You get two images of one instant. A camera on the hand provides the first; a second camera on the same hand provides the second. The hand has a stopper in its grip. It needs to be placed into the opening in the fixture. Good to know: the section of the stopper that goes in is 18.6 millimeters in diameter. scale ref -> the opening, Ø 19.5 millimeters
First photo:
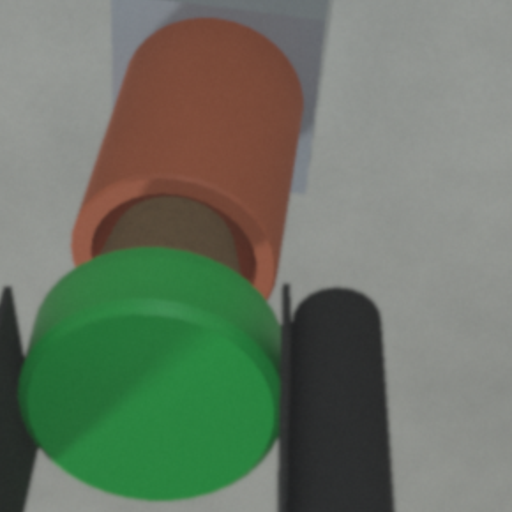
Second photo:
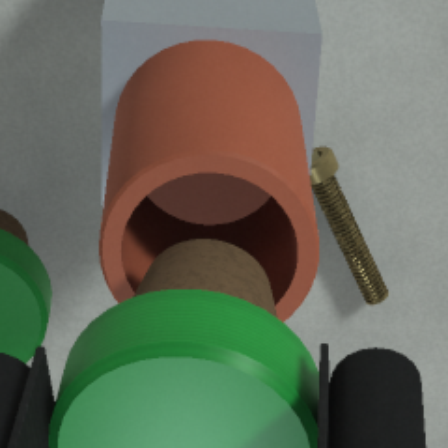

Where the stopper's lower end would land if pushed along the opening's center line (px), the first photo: (176, 237)
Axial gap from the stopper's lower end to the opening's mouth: 2.4 mm
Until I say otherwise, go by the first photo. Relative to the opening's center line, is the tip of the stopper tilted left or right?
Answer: Left
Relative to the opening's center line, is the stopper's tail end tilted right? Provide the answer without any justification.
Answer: Yes
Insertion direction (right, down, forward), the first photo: [0.09, -0.69, 0.72]
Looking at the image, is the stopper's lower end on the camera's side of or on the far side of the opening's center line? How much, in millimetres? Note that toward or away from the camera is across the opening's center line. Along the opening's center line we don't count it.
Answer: 3.6 mm to the camera's side
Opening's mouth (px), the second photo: (210, 254)
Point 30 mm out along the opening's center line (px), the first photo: (128, 448)
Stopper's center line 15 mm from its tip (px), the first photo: (162, 330)
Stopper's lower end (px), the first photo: (172, 250)
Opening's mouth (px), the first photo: (173, 261)
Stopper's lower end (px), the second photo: (207, 294)
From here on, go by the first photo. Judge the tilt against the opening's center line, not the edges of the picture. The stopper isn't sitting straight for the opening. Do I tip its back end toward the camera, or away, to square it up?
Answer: Away
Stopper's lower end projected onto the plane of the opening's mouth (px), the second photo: (207, 284)
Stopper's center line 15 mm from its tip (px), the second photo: (196, 375)
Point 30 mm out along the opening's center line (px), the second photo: (211, 404)
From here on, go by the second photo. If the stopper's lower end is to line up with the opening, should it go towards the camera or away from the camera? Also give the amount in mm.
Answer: 3.7 mm towards
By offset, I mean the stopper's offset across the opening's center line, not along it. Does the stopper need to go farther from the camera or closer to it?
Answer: Closer to the camera, by 3.7 mm.
